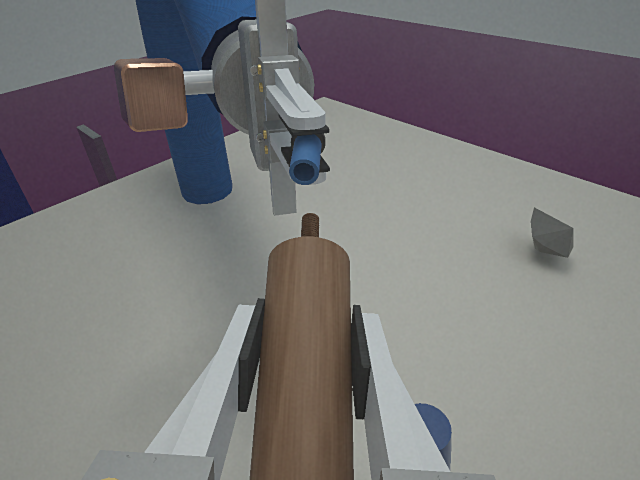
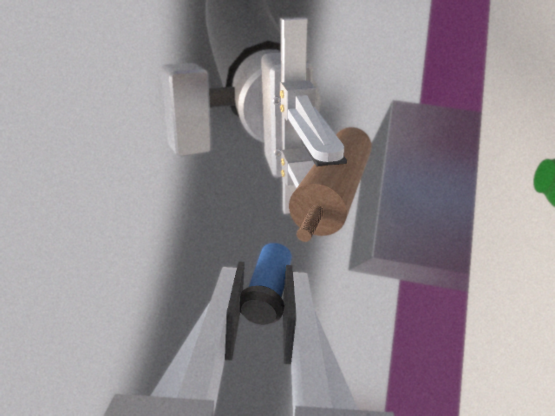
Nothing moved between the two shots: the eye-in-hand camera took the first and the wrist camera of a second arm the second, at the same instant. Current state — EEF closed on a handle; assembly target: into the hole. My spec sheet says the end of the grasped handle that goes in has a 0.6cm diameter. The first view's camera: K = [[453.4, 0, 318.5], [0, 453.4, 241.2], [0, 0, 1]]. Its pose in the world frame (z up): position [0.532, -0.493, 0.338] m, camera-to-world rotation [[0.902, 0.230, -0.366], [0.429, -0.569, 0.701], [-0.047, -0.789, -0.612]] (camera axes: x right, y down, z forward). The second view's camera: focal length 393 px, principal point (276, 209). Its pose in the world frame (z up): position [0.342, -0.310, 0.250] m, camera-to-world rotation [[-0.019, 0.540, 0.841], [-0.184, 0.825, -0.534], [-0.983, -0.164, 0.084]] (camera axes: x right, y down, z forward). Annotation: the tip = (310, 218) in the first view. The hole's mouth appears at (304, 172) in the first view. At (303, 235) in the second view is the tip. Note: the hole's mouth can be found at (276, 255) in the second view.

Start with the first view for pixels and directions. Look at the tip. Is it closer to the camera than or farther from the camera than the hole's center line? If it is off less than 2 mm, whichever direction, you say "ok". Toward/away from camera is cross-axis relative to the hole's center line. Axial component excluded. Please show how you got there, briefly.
The first view: tip at (310, 218), hole at (304, 172)
The second view: tip at (303, 235), hole at (276, 255)
Let g be the gap along the axis, d the offset away from the first view's camera, and s the offset to the right in the first view
s ≈ 4.1 mm
In the first view it looks 14.8 mm out along the axis: 0.53 g + 0.85 d - 0.02 s = 14.8
In the second view it looks 7.7 mm across the axis (right is positive): 0.95 d + 0.3 s = 7.7
Solving: g = 17.2 mm, d = 6.8 mm
So: farther
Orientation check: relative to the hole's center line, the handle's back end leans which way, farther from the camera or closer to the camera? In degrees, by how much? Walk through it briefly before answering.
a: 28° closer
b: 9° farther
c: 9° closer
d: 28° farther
If it were straight, the handle would be seen about 37° from end-on
It's seen about 46° from end-on
Its back end leans 46 - 37 = 9° farther from the camera, so its tip points closer to the camera
So: b
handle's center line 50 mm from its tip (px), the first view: (305, 355)
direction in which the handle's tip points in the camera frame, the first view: [0.01, -0.75, 0.66]
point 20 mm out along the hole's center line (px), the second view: (286, 221)
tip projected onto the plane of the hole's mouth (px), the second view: (296, 265)
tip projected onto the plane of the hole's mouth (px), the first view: (313, 189)
